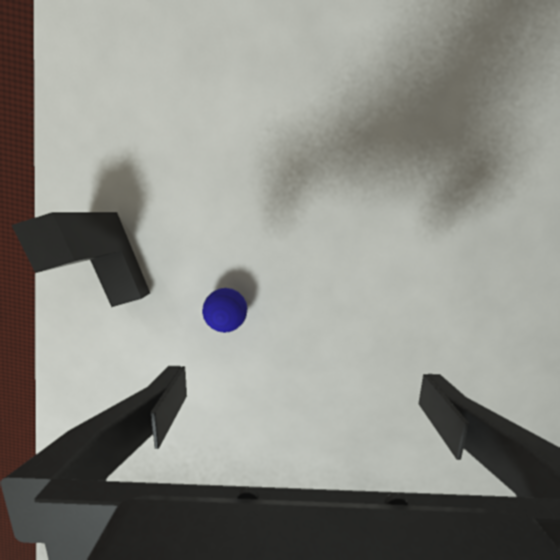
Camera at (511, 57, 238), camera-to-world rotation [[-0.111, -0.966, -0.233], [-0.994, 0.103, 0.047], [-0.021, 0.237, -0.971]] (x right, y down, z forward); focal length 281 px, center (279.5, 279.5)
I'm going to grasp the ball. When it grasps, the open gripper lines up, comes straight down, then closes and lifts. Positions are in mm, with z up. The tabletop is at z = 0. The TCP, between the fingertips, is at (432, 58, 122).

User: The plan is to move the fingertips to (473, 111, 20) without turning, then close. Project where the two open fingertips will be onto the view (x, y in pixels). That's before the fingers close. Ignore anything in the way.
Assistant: (155, 267) and (291, 271)

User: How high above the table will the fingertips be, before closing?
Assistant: 20 mm

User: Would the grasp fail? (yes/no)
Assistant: yes
